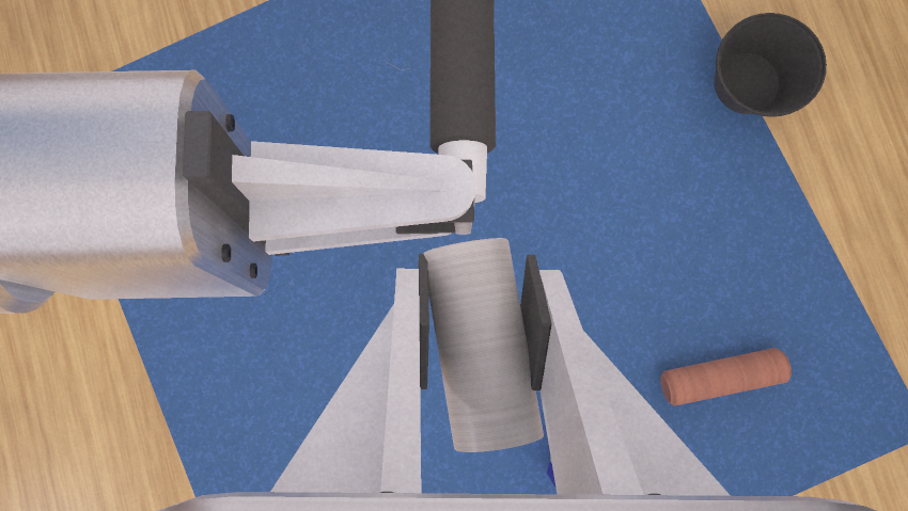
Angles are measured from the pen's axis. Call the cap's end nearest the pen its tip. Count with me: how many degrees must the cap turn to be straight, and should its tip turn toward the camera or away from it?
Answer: 4 degrees, away from the camera.

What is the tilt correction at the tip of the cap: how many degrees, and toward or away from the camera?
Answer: 4° away from the camera

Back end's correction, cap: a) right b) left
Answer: b

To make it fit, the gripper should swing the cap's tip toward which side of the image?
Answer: Right

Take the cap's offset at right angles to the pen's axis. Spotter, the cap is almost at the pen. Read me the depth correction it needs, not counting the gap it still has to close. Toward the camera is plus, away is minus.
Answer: -54 mm

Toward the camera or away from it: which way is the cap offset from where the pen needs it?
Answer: Toward
